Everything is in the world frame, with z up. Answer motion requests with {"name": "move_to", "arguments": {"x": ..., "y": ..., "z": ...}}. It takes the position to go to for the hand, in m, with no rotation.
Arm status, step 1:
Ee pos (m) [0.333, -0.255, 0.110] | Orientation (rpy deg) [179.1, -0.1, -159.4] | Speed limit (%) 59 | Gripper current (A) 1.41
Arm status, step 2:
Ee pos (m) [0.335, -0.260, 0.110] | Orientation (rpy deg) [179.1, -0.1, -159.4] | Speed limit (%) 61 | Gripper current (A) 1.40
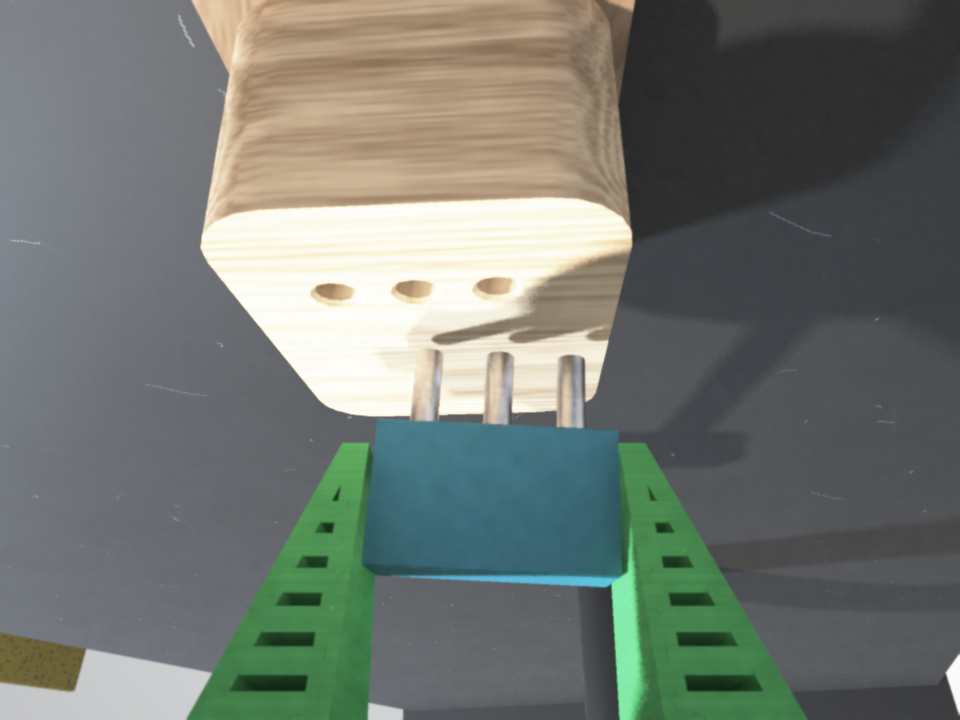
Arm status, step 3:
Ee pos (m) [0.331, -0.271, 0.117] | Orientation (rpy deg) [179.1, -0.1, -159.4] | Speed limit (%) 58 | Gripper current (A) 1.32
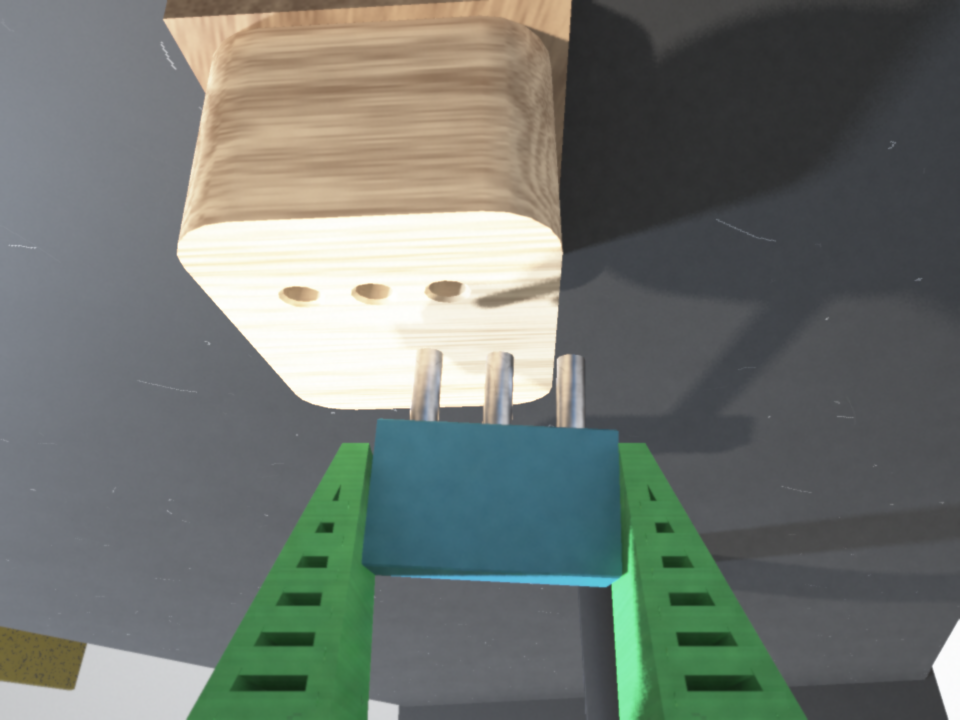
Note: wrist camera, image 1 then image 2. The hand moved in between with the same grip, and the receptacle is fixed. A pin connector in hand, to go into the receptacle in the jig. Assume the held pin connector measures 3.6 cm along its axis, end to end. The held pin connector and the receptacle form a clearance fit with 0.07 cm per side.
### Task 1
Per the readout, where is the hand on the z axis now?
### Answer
0.117

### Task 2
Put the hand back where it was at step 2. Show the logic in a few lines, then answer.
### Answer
Now at [0.331, -0.271, 0.117]
Move by [0.004, 0.011, -0.007]
x: 0.331 + 0.004 = 0.335
y: -0.271 + 0.011 = -0.260
z: 0.117 - 0.007 = 0.110
So: {"name": "move_to", "arguments": {"x": 0.335, "y": -0.260, "z": 0.110}}
